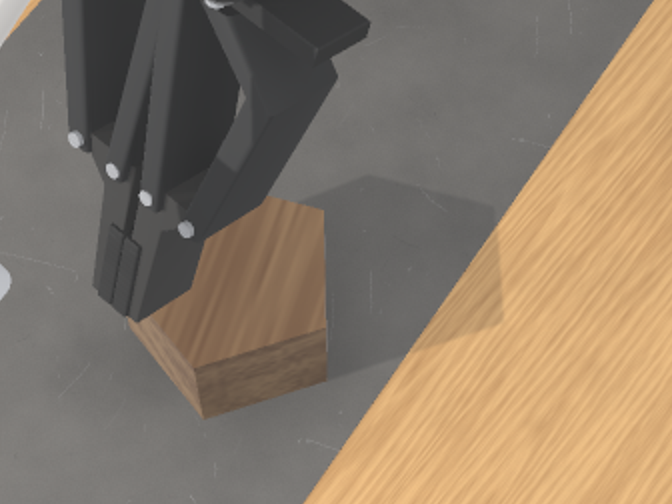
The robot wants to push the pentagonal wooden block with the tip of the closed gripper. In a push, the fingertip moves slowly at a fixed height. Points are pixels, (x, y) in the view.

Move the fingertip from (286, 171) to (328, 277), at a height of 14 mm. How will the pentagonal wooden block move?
It slides, and turns clockwise by about 30° (seen from above).
